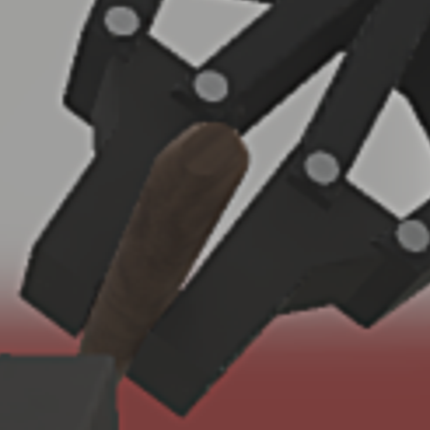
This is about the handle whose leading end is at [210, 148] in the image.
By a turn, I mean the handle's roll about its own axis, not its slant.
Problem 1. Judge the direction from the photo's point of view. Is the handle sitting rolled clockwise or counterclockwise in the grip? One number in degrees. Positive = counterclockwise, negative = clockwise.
-9

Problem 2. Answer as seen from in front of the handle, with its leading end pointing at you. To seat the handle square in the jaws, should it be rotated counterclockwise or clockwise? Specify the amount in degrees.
9° counterclockwise
